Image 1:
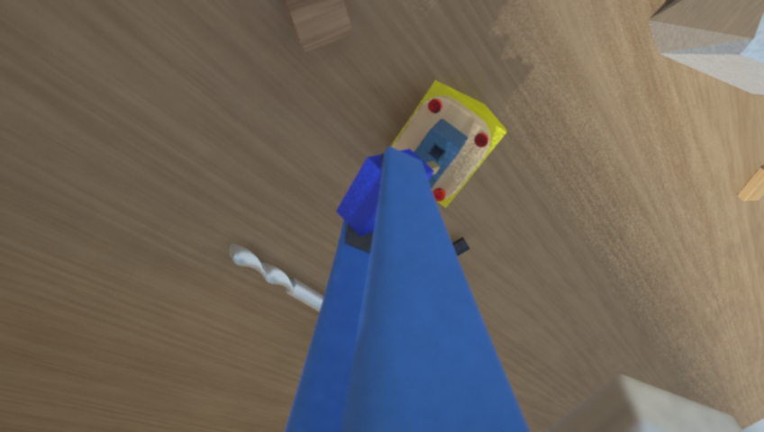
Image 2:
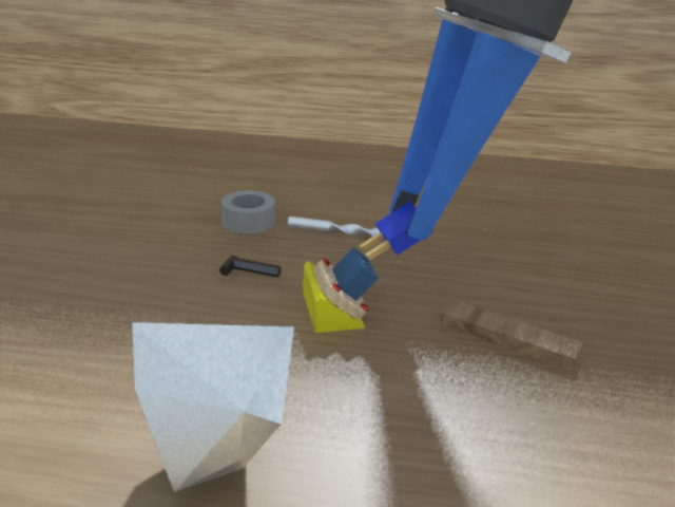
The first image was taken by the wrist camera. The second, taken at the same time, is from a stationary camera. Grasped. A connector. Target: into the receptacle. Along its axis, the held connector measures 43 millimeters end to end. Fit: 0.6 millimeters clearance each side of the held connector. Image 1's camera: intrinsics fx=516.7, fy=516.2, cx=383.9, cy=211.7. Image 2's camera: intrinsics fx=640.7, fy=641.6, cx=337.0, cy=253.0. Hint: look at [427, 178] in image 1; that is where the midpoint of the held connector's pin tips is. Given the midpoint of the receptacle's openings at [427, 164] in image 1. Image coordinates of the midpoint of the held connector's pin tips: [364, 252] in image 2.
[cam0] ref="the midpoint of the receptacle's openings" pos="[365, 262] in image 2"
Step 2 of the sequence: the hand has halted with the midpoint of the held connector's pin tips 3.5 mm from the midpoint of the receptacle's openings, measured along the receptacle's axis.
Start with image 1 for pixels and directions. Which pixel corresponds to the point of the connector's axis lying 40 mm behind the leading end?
[368, 196]

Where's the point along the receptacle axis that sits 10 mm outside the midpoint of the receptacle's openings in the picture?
[421, 171]

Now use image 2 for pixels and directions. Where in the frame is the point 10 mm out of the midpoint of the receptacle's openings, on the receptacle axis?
[376, 251]

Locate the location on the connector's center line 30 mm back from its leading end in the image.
[404, 227]

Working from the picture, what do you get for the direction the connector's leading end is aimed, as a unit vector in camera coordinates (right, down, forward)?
[-0.84, 0.54, 0.00]

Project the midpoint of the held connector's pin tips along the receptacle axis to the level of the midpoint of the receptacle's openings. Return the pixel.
[360, 256]

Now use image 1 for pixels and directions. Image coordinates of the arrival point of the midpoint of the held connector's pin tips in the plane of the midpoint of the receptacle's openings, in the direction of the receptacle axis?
[428, 176]

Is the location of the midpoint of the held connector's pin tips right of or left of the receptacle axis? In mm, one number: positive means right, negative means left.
1

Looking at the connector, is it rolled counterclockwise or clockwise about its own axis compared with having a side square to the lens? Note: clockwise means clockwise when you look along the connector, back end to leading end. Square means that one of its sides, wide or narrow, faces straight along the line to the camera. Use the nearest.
counterclockwise

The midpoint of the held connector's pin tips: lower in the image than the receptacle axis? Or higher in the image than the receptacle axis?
lower

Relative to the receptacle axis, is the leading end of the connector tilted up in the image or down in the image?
down

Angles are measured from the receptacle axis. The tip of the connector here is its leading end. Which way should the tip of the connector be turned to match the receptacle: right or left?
Left

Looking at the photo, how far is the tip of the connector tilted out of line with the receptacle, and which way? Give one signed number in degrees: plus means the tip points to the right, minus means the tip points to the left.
18°
